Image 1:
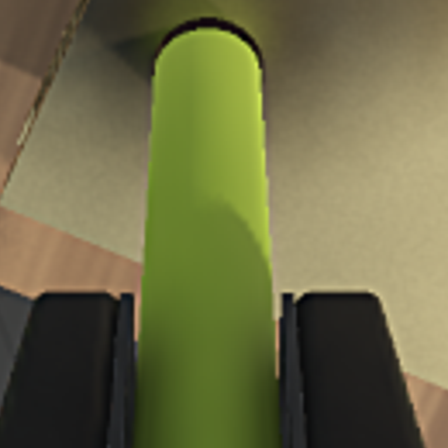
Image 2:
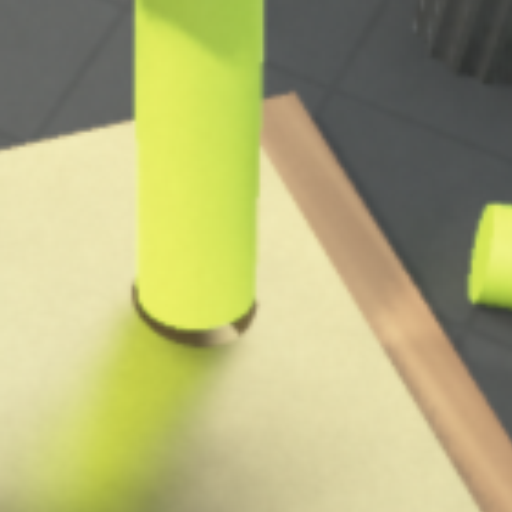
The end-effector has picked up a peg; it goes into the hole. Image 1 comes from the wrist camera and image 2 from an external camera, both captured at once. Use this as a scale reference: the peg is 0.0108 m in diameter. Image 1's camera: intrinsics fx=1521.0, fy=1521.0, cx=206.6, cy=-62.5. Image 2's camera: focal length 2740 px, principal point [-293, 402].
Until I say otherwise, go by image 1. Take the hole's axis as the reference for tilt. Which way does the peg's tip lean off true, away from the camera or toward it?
Toward
